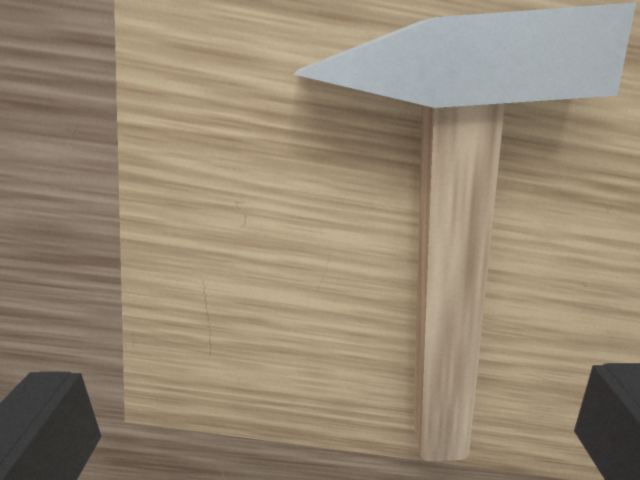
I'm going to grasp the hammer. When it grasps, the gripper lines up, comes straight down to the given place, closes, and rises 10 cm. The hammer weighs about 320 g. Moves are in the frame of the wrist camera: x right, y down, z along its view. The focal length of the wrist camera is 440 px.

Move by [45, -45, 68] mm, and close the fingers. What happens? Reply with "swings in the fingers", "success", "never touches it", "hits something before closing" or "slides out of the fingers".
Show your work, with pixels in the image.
Open fingertips: [320, 205] and [595, 199]
Their height above the table: 5 mm
Way in: clear.
The fingers overlap it by 12 mm from their tips.
Width at the pads: 20 mm
Once gripped, the pads press on it head-on.
Weight: about 320 g
Center of mass: [473, 89], 38 mm horizontally from the middle of where it's gripped
The pads can hold that.
Answer: success
